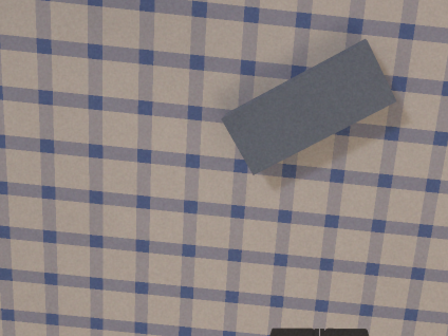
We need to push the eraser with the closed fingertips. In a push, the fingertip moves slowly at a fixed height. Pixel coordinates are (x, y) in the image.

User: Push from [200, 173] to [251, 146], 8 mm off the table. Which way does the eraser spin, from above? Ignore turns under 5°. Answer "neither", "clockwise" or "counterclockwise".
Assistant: neither
